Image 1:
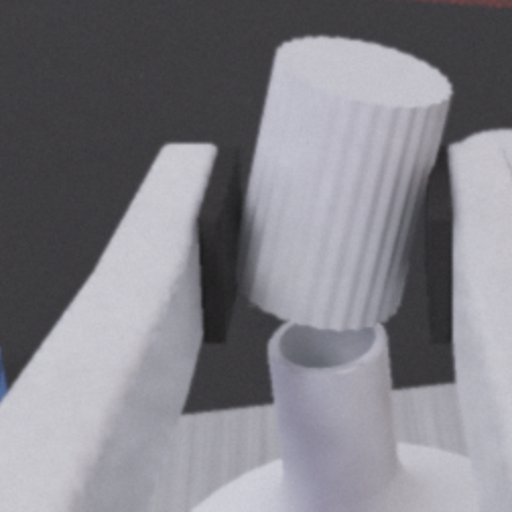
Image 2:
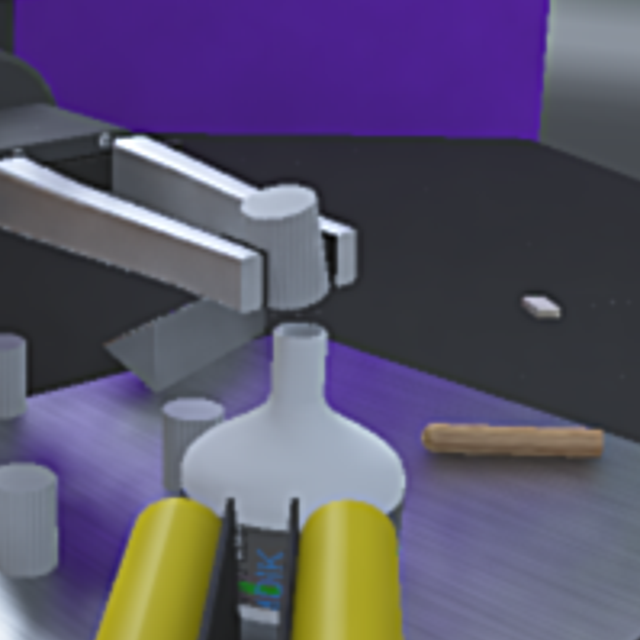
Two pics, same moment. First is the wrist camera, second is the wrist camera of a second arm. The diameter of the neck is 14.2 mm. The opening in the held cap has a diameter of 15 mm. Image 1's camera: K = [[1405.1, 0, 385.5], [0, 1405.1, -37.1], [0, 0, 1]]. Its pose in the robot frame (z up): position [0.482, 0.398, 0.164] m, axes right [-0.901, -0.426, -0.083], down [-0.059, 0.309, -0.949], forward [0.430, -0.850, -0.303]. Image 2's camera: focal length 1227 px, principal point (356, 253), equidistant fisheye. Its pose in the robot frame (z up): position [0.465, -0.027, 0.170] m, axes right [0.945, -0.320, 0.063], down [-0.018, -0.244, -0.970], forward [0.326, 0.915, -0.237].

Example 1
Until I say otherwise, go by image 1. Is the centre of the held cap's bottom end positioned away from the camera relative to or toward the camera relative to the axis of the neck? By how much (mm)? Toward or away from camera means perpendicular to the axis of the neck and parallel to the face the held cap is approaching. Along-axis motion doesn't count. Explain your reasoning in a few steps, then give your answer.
Image 1: leading end at (315, 283), neck at (327, 339)
Image 2: leading end at (293, 290), neck at (300, 330)
Let g be the gap along the axis, d the offset away from image 1's camera, and s the offset to the right in image 1
s ≈ -0.6 mm
In image 1 it looks 6.3 mm out along the axis: 0.85 g + 0.53 d = 6.3
In image 2 it looks 10.4 mm out along the axis: 0.95 g - 0.2 d - 0.22 s = 10.4
Solving: g = 10.0 mm, d = -4.1 mm
Final answer: Toward, 4.1 mm
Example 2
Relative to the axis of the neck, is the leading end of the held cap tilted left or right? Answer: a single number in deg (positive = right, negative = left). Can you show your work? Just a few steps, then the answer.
Leading end at (315, 283)
20 mm back along its center line: (352, 123)
If it were straight, that would be at (298, 123)
The difference has a component of 54.2 px right
At about 9.08 px/mm, that's 54.2 / 9.08 = 6.0 mm
Its upper end leans asin(6.0 / 20) = 17° that way, so its leading end points left
Final answer: -17
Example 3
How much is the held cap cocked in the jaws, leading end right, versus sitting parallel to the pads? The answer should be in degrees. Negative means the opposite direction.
-13
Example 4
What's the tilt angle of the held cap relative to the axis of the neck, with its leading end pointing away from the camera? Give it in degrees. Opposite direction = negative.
-1
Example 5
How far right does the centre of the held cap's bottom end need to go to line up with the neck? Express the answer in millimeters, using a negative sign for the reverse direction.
0.6
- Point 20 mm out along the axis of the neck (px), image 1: (310, 188)
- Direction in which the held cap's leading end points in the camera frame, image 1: [-0.22, 0.94, 0.26]
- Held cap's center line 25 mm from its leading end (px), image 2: (278, 206)
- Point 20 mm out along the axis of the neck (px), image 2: (304, 257)
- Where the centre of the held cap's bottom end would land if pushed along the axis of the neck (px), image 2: (291, 326)
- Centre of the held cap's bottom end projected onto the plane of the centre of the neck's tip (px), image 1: (324, 359)
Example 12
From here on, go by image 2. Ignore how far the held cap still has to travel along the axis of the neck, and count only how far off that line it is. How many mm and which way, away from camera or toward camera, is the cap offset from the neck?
3.1 mm away from the camera.
